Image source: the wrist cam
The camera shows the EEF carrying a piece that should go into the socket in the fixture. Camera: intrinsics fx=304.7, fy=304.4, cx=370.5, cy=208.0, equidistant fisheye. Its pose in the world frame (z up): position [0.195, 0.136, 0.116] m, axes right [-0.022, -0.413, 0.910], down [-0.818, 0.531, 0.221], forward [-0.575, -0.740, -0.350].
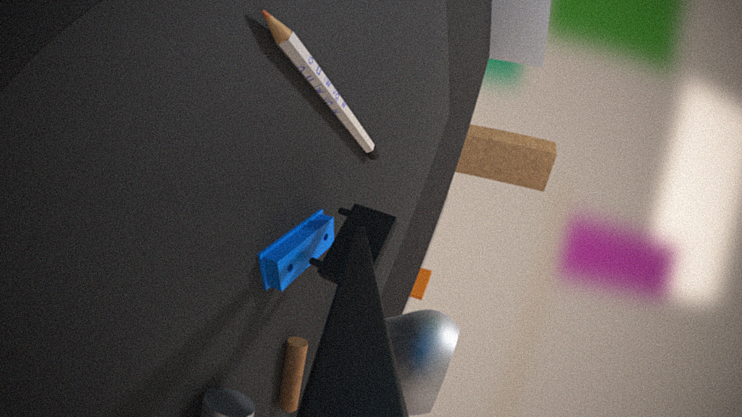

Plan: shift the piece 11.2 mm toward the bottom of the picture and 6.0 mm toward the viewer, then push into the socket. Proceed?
Not yet. Tilt the piece's tail end 4 degrees toward the top of the picture and 3 degrees toward the viewer, pivoting on its leading end. Roll it 32 degrees clockwise, as seen from its tail end. Then make that move, and push it straight in.
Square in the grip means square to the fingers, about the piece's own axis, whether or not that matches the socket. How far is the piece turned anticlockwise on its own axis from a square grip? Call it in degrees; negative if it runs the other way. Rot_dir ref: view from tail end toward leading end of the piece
32
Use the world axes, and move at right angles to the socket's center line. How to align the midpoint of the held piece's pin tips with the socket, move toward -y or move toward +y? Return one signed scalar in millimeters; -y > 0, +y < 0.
-12.3
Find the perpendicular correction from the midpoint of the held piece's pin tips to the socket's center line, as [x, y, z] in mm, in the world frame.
[-3.1, 12.3, 0.0]
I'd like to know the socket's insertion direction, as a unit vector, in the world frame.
[0.00, 0.00, -1.00]
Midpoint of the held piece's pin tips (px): [325, 234]
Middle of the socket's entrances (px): [309, 251]
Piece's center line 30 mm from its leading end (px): [376, 253]
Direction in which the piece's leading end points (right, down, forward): [-0.91, -0.30, 0.30]
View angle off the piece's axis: 66 degrees
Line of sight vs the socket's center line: 61 degrees
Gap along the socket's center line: 2.8 mm
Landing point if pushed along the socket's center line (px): [321, 233]
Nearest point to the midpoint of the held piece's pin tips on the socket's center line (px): [313, 253]
